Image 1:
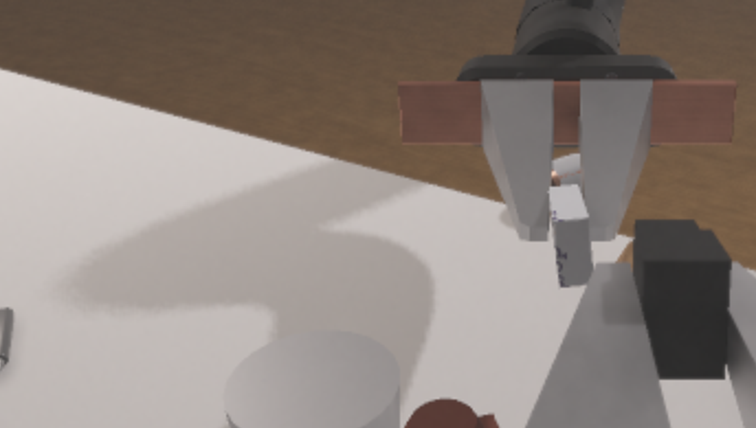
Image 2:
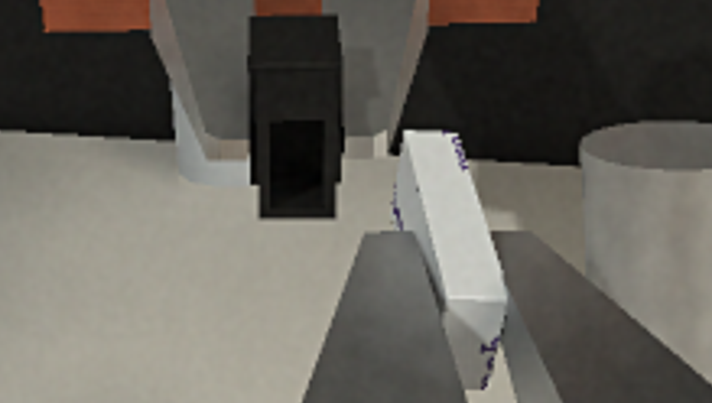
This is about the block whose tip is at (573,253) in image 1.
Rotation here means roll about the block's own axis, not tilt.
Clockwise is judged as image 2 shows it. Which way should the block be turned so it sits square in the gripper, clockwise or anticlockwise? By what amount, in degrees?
6 deg anticlockwise

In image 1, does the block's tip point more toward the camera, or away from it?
toward
